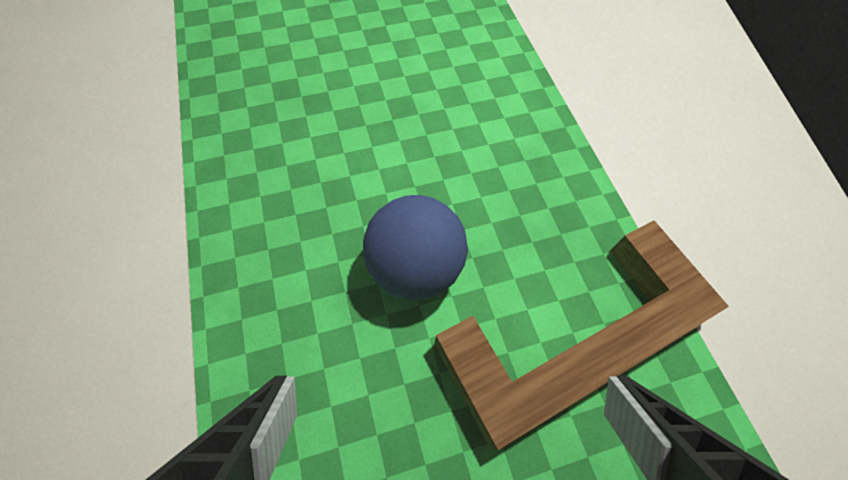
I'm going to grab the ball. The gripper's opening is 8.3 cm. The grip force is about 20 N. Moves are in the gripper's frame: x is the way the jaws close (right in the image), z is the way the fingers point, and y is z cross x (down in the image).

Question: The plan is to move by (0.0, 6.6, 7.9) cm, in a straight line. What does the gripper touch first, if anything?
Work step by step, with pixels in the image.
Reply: Path of the gripper's tip: (452, 395) to (435, 416)
Height above the table: 11.1 cm to 0.7 cm
After 8.7 cm, a finger hits the U-shaped part at (535, 426).
Answer: The U-shaped part
